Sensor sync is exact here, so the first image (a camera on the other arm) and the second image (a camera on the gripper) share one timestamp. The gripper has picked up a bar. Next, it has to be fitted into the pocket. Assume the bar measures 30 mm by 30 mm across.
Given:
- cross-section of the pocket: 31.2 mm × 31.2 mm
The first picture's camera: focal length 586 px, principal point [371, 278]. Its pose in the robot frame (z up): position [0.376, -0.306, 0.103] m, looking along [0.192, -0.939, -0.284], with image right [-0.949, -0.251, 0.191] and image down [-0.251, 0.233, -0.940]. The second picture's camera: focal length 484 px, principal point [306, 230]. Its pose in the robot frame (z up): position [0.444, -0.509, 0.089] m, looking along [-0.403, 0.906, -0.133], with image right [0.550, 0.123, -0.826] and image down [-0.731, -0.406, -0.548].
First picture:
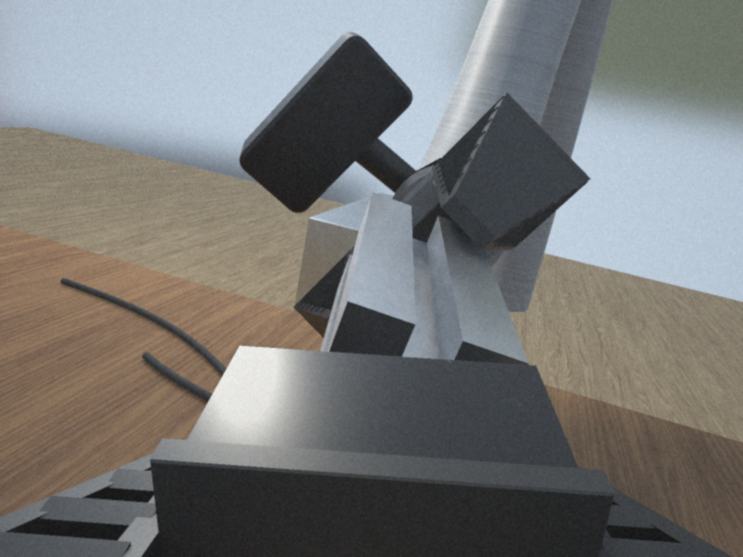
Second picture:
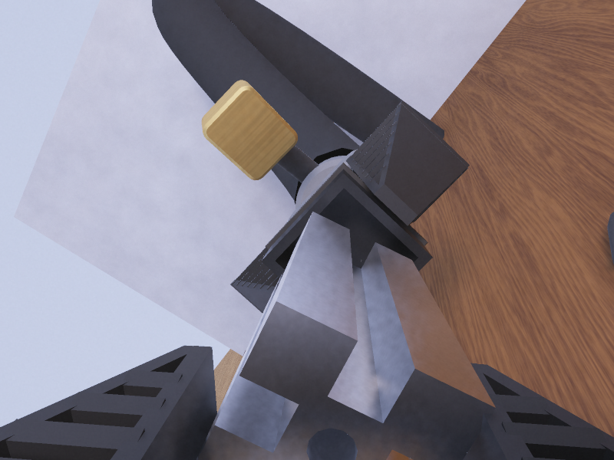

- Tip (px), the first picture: [405, 409]
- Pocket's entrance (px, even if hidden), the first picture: [379, 475]
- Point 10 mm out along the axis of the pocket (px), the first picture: [381, 431]
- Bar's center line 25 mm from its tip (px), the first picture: [405, 339]
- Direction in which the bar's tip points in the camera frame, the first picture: [-0.05, 0.36, -0.93]
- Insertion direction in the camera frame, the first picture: [-0.05, 0.36, -0.93]
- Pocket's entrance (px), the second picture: [345, 259]
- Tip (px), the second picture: [337, 283]
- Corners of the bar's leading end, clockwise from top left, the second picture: [312, 211], [412, 260], [361, 351], [266, 305]
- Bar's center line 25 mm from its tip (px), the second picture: [336, 315]
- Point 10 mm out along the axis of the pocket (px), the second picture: [346, 267]
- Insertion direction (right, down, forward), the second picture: [0.07, -0.19, 0.98]
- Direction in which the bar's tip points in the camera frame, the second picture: [0.07, -0.19, 0.98]
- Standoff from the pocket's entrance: 16 mm
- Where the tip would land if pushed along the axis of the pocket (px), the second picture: [338, 267]
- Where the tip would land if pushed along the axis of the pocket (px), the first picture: [405, 477]
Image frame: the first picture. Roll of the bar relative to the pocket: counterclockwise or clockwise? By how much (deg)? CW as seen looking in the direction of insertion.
17 deg counterclockwise
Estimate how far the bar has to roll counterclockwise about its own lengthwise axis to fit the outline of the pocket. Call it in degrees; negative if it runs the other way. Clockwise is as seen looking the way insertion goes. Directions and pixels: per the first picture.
-17
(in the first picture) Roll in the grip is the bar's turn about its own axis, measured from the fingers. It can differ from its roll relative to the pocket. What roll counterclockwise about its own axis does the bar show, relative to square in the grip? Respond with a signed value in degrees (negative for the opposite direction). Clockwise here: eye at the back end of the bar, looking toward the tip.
-24
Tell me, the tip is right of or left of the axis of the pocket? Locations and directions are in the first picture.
Right
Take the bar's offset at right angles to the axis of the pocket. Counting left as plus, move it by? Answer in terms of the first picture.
4 mm
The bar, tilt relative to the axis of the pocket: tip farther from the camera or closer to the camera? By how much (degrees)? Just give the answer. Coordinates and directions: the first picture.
0 deg
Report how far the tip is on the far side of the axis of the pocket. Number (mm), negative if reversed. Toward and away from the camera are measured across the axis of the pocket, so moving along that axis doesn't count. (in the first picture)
0
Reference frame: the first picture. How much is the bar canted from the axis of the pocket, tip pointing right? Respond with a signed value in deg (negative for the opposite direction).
0
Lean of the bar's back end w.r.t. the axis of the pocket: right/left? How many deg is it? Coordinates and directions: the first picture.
0 deg
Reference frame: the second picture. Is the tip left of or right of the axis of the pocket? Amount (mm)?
2 mm left
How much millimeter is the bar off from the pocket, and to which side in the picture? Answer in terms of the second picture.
2 mm to the left
